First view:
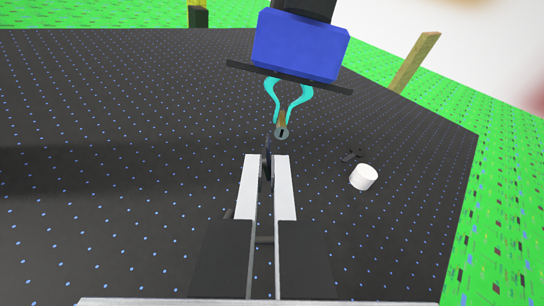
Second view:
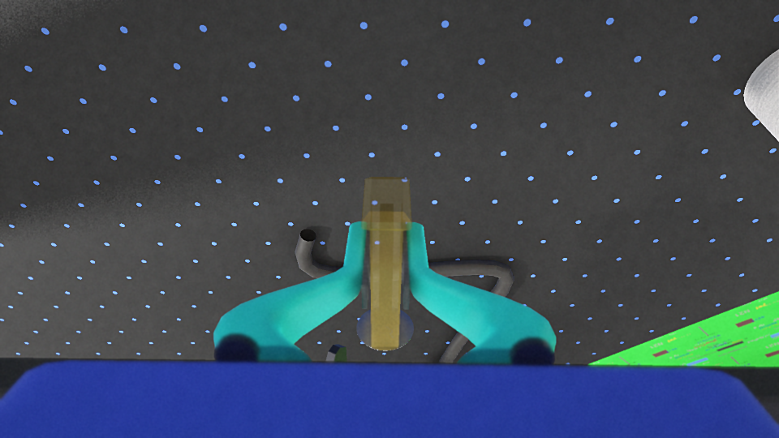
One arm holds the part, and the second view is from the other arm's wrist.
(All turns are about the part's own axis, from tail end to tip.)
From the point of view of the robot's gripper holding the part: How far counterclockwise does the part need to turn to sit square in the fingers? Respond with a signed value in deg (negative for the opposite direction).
-14
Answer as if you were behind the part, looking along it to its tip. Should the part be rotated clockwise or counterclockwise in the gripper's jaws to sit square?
clockwise
